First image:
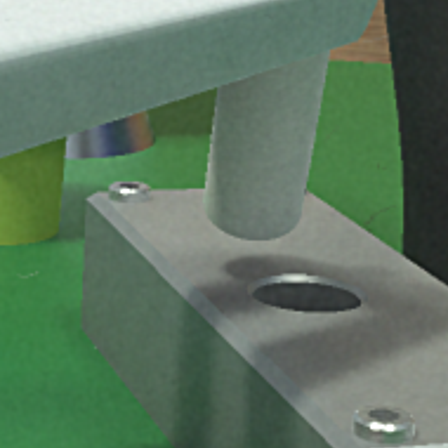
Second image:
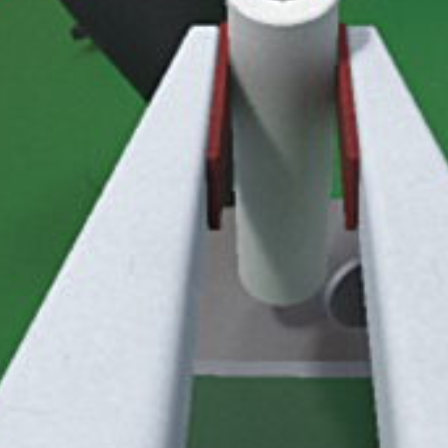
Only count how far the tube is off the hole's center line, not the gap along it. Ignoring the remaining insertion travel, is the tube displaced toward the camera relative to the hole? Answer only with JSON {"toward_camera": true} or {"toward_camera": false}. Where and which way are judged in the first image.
{"toward_camera": false}

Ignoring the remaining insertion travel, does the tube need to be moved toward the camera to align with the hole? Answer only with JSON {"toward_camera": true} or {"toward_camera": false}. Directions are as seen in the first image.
{"toward_camera": true}

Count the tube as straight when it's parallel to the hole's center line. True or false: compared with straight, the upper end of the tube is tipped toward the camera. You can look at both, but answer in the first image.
True

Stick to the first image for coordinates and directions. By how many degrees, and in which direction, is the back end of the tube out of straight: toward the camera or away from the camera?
28°, toward the camera

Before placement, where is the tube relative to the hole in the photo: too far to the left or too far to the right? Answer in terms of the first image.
It's too far to the left.

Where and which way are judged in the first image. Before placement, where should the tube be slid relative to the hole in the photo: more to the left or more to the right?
It should be slid more to the right.

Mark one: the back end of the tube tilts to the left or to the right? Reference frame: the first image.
right

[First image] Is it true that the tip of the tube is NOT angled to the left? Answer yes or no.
no

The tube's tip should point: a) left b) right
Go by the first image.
b
